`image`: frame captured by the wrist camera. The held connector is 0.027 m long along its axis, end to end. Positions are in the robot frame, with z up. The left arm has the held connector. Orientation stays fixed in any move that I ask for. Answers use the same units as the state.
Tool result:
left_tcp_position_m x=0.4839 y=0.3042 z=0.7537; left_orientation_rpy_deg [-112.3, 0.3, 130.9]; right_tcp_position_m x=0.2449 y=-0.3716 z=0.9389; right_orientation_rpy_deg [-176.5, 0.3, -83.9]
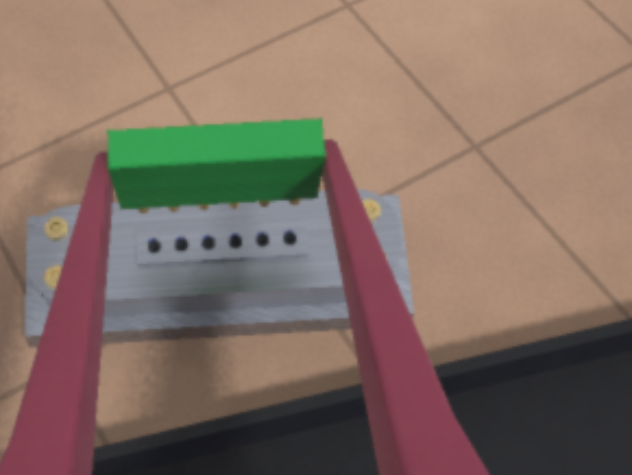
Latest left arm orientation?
[-112.3, 0.3, 130.9]
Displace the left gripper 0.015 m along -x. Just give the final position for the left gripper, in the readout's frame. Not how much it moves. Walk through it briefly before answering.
Now at x=0.4839 y=0.3042 z=0.7537
Move by x=-0.0150 y=0.0000 z=0.0000
x: 0.4839 - 0.0150 = 0.4689
y: 0.3042 + 0.0000 = 0.3042
z: 0.7537 + 0.0000 = 0.7537
Final answer: x=0.4689 y=0.3042 z=0.7537
